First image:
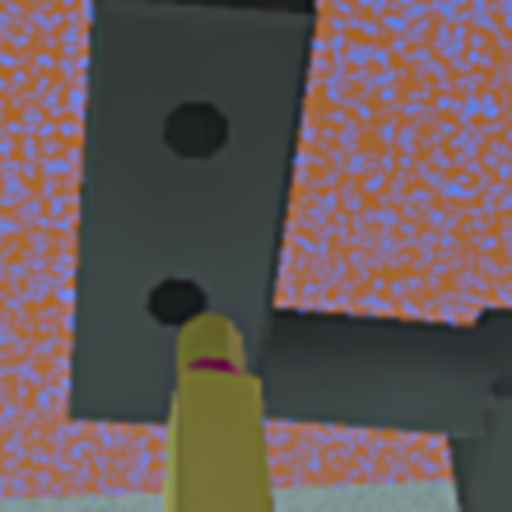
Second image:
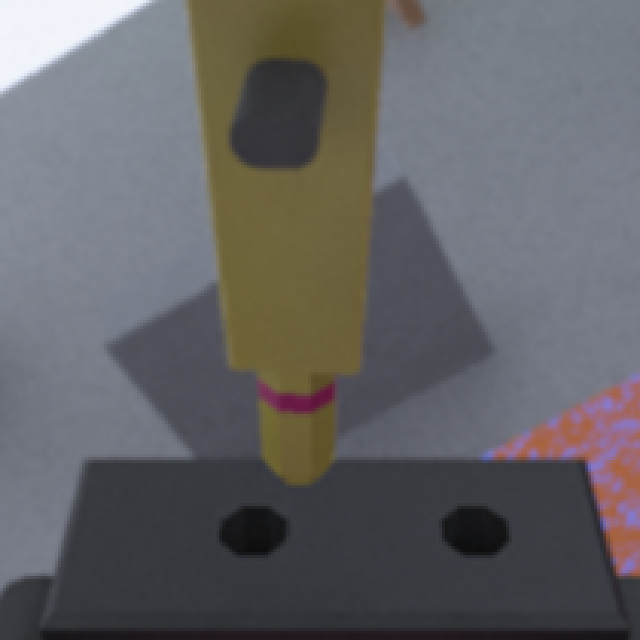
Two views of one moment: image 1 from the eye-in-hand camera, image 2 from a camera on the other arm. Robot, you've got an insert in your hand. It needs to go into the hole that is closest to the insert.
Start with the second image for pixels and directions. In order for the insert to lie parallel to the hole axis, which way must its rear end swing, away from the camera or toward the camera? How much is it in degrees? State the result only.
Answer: toward, 1 deg
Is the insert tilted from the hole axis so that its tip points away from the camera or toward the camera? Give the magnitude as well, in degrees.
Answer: toward, 1 deg
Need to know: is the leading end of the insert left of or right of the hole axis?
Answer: right
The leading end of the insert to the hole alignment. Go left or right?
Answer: left
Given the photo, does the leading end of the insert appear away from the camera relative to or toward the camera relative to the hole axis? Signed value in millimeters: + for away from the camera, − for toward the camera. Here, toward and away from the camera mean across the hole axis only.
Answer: -3
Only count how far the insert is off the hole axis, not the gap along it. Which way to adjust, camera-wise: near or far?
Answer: Far.
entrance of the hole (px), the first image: (177, 302)
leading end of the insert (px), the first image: (209, 329)
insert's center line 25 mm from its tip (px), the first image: (214, 505)
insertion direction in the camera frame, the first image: [-0.05, -0.62, 0.79]
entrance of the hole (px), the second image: (253, 530)
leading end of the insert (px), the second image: (299, 468)
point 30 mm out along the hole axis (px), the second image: (232, 249)
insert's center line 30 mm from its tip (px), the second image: (293, 126)
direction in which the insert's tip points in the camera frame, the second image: [-0.01, 0.77, 0.64]
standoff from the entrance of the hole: 10 mm
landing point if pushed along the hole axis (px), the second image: (302, 551)
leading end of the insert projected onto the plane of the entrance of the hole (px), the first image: (206, 268)
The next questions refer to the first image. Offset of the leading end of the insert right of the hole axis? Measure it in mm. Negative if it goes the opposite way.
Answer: 3
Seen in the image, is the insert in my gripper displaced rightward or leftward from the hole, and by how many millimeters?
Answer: Rightward, 3 mm
